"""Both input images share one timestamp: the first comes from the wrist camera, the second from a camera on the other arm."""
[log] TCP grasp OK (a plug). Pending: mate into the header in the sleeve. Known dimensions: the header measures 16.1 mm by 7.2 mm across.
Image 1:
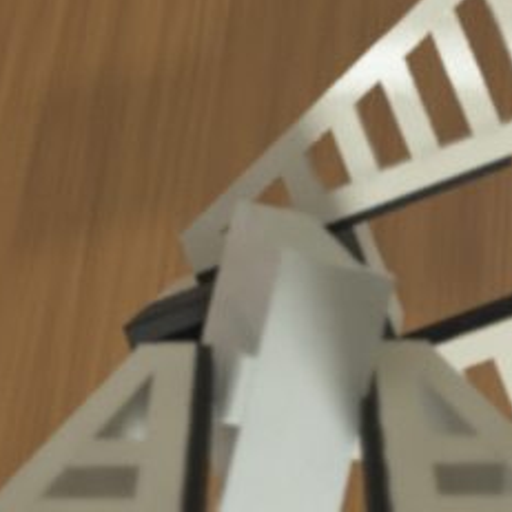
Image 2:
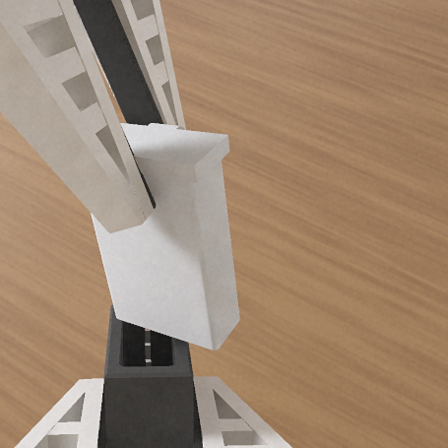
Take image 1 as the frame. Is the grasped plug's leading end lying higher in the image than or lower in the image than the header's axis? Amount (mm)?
Higher, 4.3 mm
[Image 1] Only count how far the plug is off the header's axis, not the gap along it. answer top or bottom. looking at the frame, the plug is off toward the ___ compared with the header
top
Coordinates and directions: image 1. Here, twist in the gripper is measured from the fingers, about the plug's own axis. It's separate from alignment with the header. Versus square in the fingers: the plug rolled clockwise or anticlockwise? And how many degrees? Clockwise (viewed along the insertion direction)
Clockwise, 15°
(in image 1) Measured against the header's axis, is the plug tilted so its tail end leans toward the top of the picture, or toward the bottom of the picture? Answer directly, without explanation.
Down
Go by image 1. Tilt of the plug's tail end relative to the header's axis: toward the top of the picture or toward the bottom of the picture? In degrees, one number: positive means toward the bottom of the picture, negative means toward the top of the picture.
3
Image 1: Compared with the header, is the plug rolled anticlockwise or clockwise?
Anticlockwise
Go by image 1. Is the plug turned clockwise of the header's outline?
No.
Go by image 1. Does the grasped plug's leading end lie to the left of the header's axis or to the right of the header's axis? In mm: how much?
Right, 0.3 mm
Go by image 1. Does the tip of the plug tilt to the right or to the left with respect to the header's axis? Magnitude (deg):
Left, 15°
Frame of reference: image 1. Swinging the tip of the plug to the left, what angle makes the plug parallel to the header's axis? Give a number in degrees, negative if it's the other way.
-15
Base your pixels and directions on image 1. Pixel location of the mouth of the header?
[255, 348]
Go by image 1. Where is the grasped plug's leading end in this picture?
[253, 302]
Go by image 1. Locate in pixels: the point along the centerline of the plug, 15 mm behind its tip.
[281, 353]
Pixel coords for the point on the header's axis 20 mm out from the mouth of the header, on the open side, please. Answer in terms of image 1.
[215, 411]
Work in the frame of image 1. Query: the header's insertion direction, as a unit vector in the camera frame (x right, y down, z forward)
[0.14, 0.04, 0.99]
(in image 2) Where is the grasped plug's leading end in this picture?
[176, 319]
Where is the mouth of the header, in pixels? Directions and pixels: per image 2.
[147, 334]
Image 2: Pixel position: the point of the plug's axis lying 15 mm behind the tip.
[159, 223]
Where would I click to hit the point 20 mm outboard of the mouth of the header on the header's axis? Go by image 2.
[144, 192]
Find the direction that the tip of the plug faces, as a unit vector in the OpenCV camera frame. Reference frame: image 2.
[0.17, 0.85, 0.50]
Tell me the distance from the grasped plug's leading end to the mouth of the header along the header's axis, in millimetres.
3.1 mm
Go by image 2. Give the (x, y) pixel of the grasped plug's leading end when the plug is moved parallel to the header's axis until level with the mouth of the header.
[176, 340]
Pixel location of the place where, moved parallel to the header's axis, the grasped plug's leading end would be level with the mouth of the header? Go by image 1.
[258, 296]
